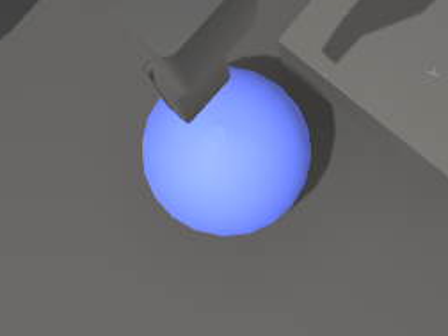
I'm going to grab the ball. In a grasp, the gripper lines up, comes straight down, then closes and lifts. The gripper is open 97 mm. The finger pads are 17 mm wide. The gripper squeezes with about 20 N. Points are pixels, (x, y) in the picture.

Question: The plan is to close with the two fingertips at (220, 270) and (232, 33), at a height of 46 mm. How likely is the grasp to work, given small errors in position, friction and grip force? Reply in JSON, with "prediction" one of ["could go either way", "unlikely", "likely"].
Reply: {"prediction": "could go either way"}
